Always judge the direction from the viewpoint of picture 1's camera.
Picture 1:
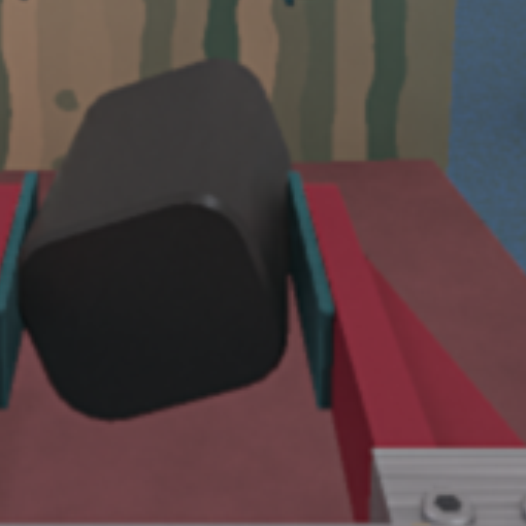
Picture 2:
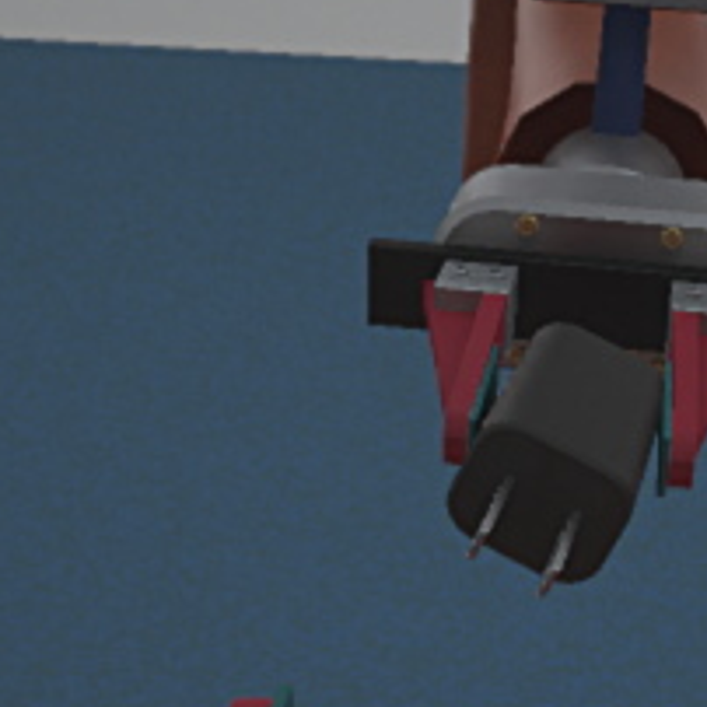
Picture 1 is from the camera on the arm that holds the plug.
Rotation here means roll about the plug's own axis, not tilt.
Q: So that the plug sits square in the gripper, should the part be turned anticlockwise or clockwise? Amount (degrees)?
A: clockwise, 21°

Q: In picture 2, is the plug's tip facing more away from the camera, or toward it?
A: toward
